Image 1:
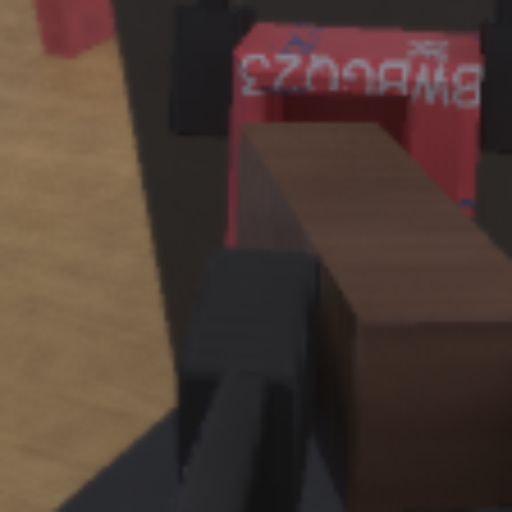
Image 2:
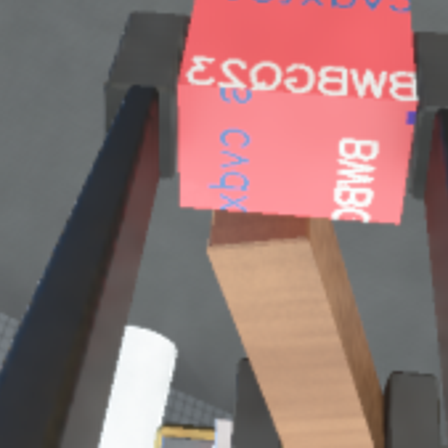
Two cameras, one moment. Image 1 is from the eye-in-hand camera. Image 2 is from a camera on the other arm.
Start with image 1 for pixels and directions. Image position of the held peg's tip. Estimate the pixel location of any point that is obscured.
(305, 188)
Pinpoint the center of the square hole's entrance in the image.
(332, 166)
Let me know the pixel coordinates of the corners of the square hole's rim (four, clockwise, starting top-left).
(265, 94), (406, 102), (399, 238), (260, 230)
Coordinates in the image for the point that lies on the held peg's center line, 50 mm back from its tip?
(392, 320)
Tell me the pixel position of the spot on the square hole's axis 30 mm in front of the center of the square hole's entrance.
(313, 228)
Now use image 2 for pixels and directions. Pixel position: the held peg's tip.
(260, 200)
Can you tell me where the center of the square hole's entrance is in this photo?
(278, 148)
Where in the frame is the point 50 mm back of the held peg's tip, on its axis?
(320, 374)
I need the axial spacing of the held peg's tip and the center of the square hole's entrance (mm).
12.8 mm
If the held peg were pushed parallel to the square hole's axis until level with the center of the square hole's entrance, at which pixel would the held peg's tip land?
(263, 147)
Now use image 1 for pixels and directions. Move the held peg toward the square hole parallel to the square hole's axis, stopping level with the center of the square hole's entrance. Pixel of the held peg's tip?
(314, 164)
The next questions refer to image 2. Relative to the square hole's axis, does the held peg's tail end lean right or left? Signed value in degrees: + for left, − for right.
-15
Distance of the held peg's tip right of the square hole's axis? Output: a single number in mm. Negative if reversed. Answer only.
-2.5
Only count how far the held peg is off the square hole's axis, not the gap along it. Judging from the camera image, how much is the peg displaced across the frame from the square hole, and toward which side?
2.5 mm toward the left
